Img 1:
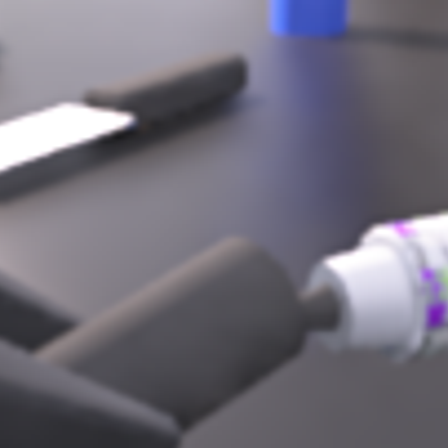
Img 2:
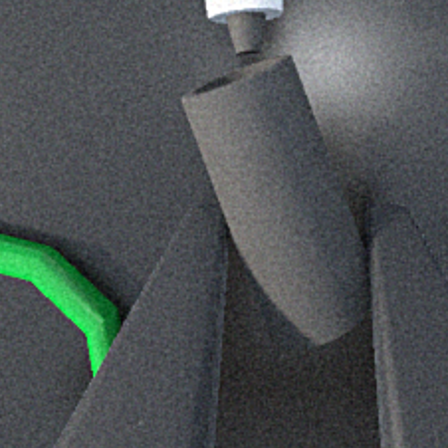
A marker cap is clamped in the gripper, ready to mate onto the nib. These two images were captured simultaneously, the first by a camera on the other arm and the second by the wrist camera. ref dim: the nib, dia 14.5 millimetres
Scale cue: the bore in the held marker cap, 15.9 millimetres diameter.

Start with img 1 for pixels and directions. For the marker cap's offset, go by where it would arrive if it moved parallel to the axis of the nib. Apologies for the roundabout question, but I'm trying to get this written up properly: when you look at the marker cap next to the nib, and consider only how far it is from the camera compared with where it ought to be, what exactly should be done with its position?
Move it closer to the camera
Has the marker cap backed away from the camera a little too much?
Yes
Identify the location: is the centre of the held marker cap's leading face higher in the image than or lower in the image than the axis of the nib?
higher
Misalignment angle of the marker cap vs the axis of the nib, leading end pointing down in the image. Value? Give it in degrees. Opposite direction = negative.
-18
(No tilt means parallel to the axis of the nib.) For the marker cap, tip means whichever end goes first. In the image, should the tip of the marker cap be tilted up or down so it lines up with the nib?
down
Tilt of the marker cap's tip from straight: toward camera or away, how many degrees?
Away, 9°
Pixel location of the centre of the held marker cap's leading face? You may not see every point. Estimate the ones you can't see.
x=260, y=299
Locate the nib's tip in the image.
x=291, y=315
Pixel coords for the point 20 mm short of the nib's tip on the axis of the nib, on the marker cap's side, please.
x=165, y=339
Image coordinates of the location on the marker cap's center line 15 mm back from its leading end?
x=184, y=348
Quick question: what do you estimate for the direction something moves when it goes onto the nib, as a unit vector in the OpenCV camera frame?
[0.90, -0.23, 0.38]
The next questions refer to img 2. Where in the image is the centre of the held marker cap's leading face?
x=236, y=75
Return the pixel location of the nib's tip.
x=248, y=52
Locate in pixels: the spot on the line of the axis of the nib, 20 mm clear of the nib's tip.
x=257, y=172
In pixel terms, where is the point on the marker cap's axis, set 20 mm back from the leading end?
x=278, y=186
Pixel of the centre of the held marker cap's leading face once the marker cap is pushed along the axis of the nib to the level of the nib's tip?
x=235, y=51
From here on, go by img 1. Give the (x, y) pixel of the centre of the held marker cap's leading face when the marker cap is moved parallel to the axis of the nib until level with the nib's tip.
x=284, y=294
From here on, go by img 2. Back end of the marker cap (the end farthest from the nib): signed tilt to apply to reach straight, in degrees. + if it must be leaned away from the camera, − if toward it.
-12°
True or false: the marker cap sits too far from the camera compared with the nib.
False
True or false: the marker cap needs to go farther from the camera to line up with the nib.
True
